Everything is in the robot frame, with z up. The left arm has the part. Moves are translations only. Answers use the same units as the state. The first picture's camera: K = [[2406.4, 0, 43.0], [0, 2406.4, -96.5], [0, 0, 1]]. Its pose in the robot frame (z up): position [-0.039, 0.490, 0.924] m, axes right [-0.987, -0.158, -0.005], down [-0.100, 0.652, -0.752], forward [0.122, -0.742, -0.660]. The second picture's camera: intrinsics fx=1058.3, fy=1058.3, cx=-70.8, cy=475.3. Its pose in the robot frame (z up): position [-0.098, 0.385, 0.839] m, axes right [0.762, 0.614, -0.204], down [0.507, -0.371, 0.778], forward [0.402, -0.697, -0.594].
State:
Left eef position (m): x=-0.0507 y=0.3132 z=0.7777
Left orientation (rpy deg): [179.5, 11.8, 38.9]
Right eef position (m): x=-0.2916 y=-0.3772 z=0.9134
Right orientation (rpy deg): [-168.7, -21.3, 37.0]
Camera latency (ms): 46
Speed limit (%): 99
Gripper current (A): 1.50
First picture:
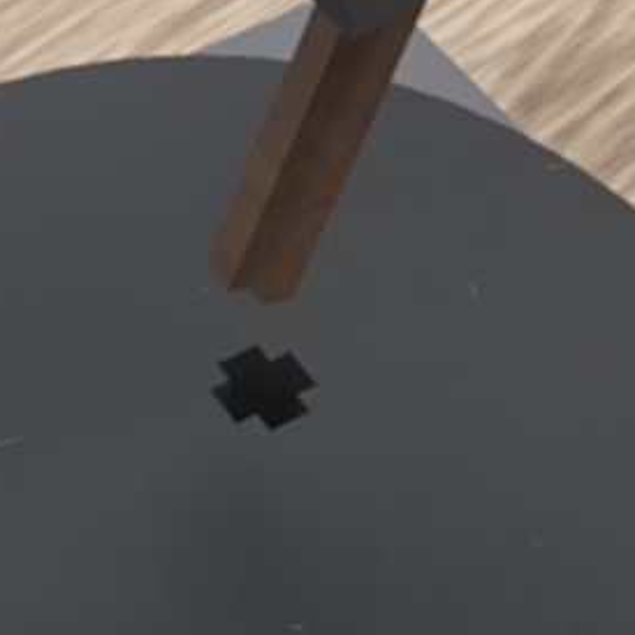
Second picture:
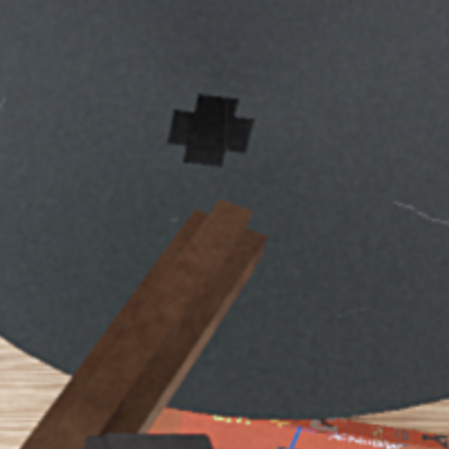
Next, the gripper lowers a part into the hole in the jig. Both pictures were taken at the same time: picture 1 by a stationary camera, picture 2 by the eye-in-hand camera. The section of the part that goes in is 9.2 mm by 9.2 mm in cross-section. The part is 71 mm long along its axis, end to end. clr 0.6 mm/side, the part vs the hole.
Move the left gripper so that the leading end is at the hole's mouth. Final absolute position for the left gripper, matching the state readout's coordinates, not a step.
x=-0.0529 y=0.3112 z=0.7567
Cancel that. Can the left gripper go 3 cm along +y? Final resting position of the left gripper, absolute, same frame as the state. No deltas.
x=-0.0507 y=0.3432 z=0.7777
